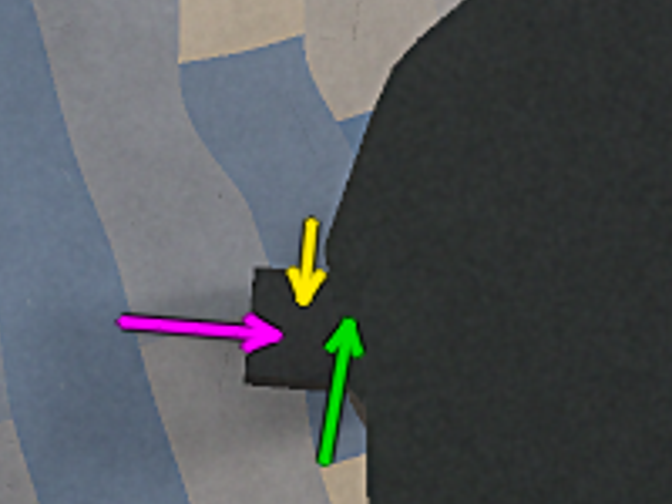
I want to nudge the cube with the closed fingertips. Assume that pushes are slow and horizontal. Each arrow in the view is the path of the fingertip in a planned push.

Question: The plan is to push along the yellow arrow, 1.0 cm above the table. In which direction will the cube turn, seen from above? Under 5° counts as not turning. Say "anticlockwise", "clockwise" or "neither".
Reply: neither
